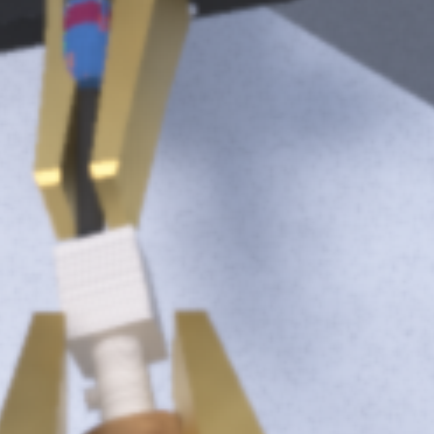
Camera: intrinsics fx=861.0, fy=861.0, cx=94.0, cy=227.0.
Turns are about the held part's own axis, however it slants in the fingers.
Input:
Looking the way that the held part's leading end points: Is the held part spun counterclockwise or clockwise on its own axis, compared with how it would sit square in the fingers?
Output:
Counterclockwise
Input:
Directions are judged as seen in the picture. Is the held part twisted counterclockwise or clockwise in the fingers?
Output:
Counterclockwise
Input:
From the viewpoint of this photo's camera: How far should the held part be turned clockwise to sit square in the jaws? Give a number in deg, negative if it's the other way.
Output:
15.0
